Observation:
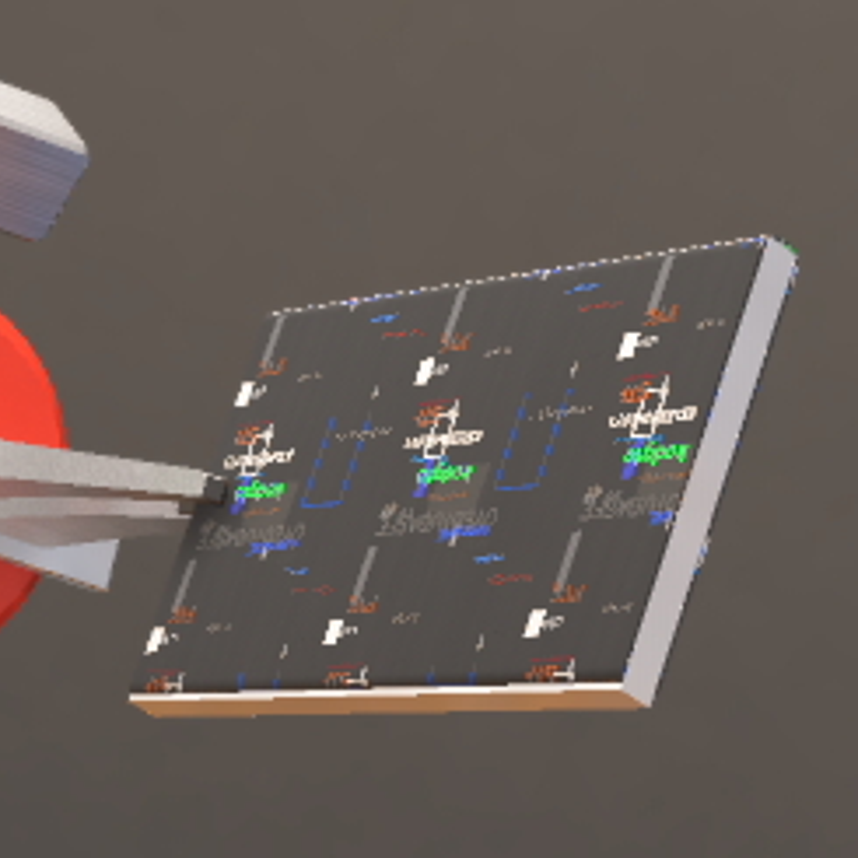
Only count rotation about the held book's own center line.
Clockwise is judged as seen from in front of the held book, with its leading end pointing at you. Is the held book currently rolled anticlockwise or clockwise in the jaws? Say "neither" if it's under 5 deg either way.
clockwise
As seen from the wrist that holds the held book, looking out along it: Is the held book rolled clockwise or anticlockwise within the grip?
anticlockwise
